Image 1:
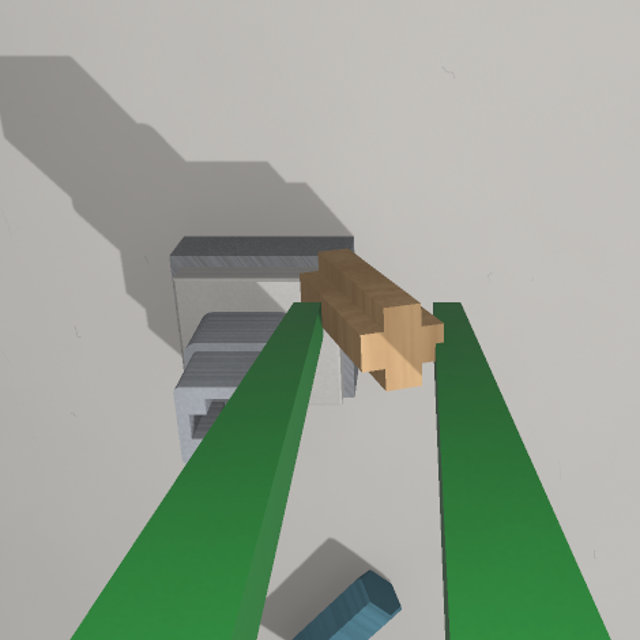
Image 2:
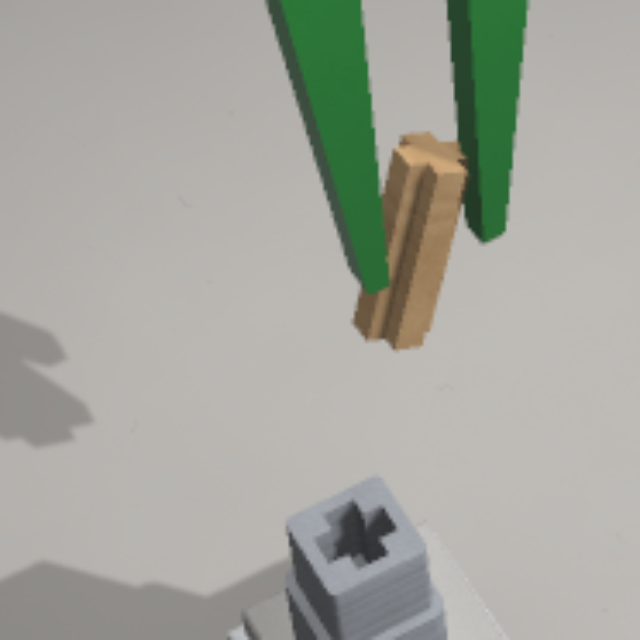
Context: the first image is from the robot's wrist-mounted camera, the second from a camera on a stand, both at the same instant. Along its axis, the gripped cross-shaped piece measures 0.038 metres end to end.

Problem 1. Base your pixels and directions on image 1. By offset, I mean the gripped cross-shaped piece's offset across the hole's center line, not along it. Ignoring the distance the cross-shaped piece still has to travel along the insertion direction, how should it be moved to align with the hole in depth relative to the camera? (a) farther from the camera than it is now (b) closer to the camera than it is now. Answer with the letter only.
a

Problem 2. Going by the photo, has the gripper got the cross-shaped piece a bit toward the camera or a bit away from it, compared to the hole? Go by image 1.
A bit toward the camera, 41.1 mm.
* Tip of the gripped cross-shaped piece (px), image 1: [334, 284]
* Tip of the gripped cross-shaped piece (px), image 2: [391, 327]
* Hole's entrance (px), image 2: [355, 534]
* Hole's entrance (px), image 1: [222, 426]
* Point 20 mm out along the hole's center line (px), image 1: [201, 481]
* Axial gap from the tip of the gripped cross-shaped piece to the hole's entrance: 4.9 mm

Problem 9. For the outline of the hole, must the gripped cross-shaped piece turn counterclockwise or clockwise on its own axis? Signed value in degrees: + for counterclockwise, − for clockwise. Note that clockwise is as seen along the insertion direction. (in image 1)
0.0
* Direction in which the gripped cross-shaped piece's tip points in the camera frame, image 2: [-0.23, 0.85, 0.47]
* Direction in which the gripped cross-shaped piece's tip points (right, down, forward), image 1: [-0.36, -0.30, 0.88]
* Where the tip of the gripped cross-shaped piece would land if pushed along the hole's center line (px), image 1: [336, 275]
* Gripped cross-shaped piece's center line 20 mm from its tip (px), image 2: [413, 237]
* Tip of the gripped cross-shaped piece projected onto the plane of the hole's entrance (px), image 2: [393, 344]

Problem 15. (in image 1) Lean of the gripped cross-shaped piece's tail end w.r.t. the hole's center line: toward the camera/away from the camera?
Toward

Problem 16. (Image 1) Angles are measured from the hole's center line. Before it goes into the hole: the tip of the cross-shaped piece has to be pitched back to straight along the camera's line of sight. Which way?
Toward the lens

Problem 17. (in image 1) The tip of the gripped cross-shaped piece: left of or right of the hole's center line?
Right

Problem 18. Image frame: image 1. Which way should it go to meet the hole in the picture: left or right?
Left
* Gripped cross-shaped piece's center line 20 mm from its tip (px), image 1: [366, 314]
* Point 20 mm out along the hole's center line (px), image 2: [345, 463]
